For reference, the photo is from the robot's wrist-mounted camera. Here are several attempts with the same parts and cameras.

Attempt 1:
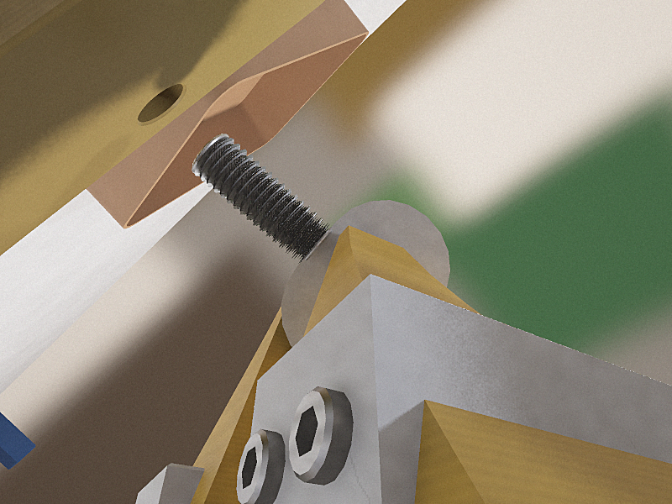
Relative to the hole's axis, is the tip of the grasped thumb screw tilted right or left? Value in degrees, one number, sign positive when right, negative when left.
-8
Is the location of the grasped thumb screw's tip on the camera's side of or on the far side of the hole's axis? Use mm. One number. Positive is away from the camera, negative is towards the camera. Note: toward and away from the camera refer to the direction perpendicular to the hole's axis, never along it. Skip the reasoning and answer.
-4.0
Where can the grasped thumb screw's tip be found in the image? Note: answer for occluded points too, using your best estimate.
[209, 152]

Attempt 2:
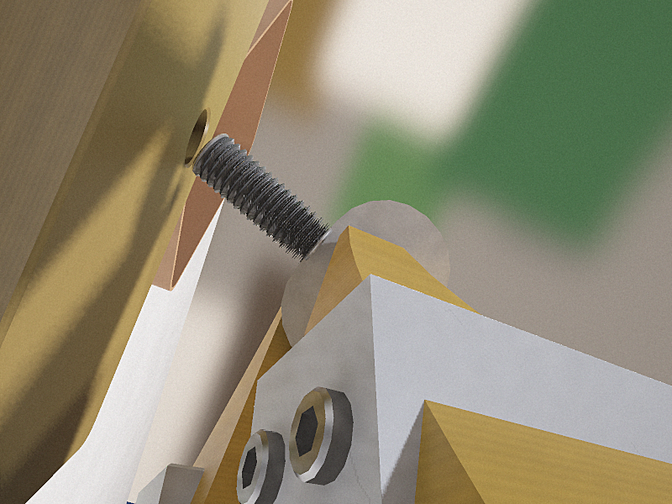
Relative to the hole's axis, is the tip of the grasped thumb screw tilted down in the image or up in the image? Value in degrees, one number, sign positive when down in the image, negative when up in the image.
-19
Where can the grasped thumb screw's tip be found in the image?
[209, 152]

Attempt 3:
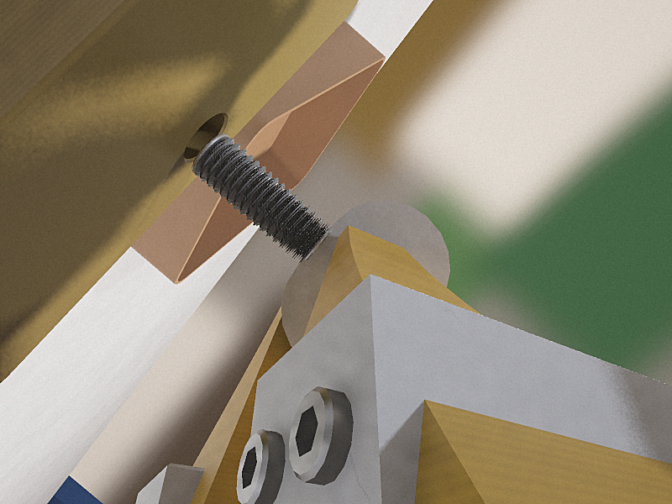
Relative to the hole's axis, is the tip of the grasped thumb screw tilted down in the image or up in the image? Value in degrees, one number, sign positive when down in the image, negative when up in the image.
0
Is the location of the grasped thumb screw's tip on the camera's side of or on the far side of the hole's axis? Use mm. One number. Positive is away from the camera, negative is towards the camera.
-0.5
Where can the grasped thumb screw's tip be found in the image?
[209, 152]

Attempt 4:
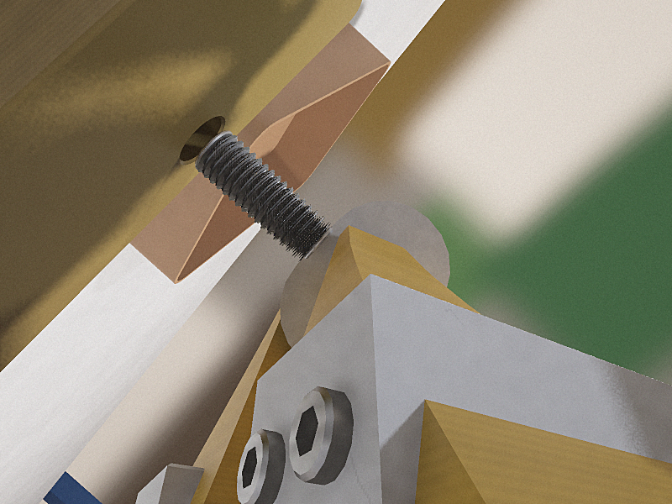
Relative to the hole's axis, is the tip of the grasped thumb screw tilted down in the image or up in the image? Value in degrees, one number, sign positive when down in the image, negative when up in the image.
0
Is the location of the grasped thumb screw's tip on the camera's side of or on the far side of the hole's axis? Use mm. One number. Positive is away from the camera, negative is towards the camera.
-0.1
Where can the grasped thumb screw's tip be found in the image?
[212, 149]

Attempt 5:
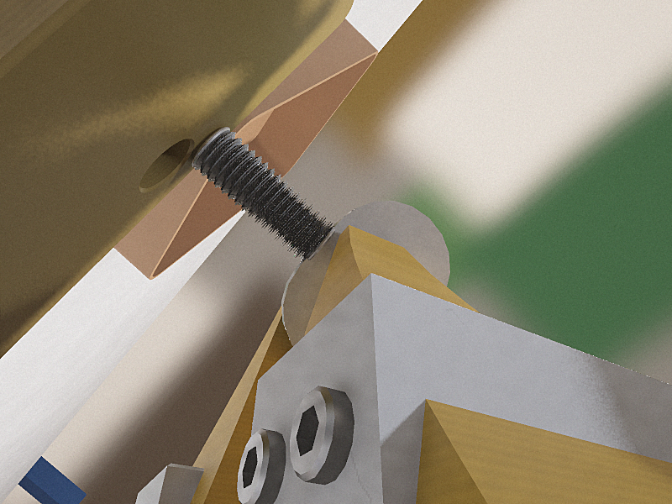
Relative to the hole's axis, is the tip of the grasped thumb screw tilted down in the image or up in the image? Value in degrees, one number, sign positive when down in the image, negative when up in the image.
1
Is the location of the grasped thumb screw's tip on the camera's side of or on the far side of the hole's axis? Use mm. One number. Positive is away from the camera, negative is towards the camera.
6.2
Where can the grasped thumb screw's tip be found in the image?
[209, 146]

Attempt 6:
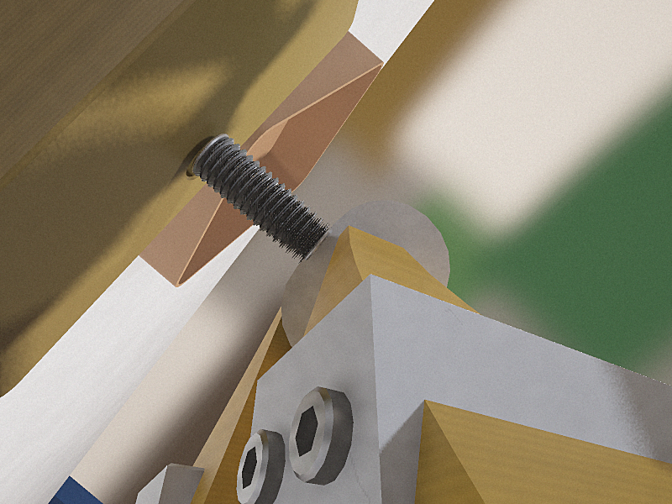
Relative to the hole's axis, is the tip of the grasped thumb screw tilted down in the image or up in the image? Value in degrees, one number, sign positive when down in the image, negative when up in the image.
0
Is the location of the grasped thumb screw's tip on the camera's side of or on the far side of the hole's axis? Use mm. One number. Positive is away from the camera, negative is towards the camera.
-4.3
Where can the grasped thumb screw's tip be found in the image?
[209, 152]

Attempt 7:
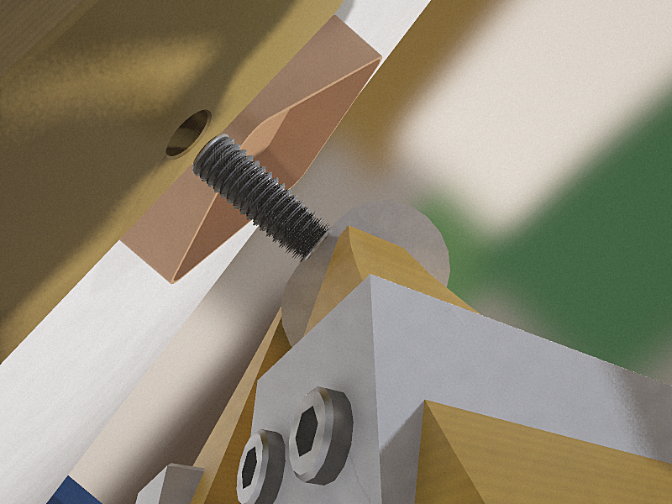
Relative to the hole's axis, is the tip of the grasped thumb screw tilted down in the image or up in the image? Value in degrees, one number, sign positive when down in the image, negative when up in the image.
0
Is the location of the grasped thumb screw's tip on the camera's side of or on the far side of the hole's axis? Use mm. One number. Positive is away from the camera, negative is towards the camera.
0.0
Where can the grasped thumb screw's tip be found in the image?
[209, 152]
